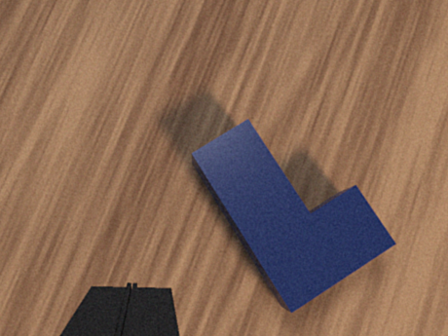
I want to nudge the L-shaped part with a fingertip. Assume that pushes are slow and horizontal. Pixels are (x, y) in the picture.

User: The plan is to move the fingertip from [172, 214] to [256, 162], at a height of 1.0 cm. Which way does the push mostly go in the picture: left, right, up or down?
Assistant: right

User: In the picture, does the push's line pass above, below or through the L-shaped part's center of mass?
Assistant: Above it

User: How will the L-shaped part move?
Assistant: It slides, and turns clockwise by about 35° (seen from above).
